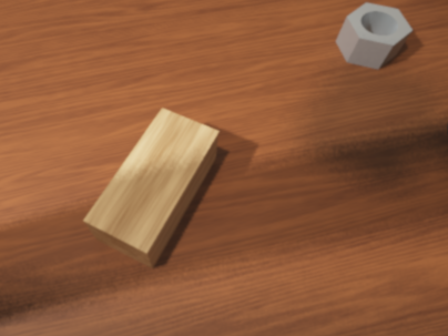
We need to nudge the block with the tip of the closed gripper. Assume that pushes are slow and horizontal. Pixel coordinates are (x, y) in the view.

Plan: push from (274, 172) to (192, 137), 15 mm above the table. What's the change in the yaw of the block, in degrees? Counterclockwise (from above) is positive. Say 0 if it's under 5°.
22
